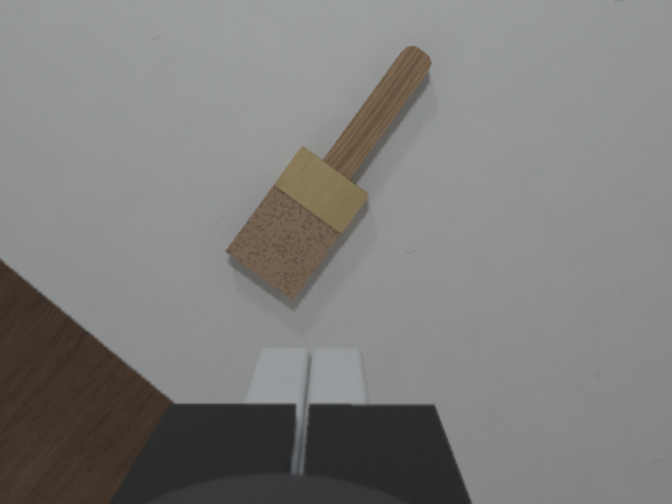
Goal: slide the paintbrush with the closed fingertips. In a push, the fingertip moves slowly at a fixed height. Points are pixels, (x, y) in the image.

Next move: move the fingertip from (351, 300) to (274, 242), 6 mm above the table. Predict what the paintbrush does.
It slides, and turns clockwise by about 25° (seen from above).
